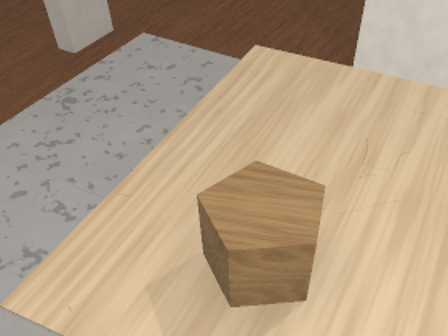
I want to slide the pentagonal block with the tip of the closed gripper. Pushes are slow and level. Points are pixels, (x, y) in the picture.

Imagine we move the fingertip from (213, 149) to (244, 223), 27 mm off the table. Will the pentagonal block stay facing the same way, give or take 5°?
No.
